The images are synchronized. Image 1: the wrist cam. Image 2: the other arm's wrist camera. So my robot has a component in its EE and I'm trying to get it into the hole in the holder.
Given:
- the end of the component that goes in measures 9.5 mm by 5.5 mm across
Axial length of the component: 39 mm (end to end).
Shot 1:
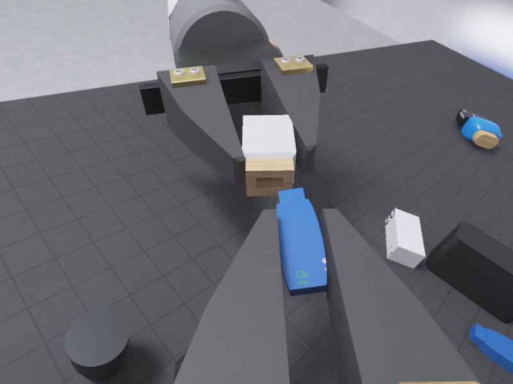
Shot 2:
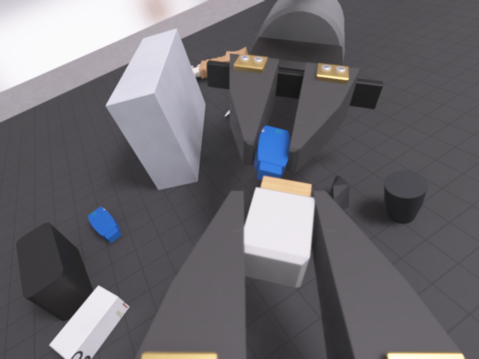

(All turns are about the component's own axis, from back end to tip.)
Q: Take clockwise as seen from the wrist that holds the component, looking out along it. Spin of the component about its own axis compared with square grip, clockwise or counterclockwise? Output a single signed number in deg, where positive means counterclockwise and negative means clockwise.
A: 8
